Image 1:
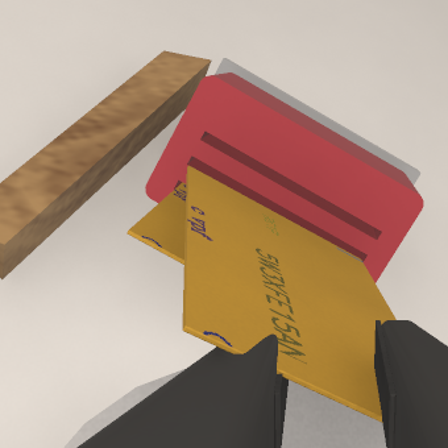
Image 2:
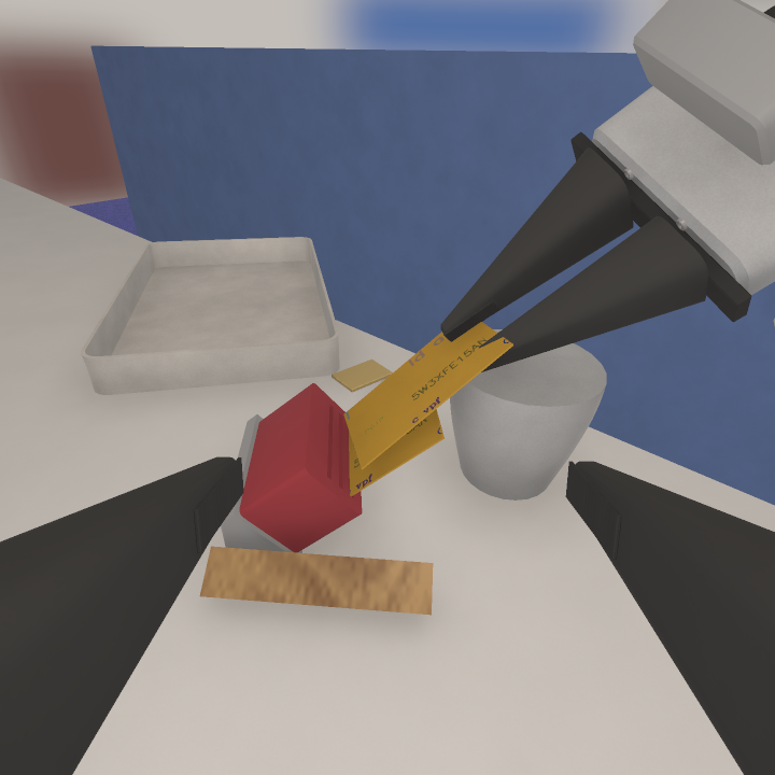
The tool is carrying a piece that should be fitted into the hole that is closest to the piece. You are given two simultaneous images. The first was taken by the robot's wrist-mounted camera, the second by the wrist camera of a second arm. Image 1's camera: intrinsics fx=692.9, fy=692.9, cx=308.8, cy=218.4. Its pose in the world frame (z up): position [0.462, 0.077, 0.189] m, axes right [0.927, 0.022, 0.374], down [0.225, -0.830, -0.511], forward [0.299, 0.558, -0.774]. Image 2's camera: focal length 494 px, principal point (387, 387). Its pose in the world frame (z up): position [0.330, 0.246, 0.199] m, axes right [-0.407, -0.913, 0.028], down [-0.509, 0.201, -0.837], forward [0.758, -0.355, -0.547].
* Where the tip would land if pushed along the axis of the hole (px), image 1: (279, 209)
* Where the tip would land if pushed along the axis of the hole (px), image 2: (340, 447)
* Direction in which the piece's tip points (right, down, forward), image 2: [-0.76, 0.64, 0.10]
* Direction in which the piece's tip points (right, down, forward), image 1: [-0.16, -0.33, 0.93]
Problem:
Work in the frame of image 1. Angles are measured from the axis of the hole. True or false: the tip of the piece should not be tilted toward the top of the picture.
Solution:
True
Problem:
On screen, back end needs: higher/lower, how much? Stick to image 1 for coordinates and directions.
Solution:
Higher, 6°
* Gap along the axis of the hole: 7 mm
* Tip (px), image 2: (351, 439)
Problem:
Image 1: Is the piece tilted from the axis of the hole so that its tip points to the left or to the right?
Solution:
Left
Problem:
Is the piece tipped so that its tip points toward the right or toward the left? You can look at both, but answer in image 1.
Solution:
Its tip points toward the left.
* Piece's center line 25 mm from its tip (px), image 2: (390, 407)
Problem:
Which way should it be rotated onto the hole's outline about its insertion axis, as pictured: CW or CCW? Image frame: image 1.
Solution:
CCW
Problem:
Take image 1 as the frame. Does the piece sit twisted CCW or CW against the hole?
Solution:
It sits twisted 2° CW.
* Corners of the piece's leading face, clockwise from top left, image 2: (343, 415), (344, 416), (361, 468), (360, 467)
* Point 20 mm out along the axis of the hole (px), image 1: (273, 227)
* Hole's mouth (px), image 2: (340, 447)
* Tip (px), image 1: (277, 215)
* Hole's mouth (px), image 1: (278, 210)
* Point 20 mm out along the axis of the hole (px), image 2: (372, 426)
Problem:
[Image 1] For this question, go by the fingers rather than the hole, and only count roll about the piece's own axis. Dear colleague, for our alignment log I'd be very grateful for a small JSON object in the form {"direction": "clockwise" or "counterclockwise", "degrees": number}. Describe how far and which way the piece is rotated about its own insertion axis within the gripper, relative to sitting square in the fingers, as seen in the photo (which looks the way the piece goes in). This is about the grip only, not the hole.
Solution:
{"direction": "clockwise", "degrees": 32}
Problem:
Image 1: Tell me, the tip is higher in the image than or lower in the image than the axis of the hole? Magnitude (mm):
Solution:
0 mm
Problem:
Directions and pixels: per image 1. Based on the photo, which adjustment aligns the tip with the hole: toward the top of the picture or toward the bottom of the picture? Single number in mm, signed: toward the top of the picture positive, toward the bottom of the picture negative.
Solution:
0
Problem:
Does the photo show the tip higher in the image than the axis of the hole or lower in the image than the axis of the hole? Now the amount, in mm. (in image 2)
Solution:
0 mm
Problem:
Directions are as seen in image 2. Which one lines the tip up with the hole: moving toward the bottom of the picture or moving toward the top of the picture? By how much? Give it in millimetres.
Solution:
0 mm
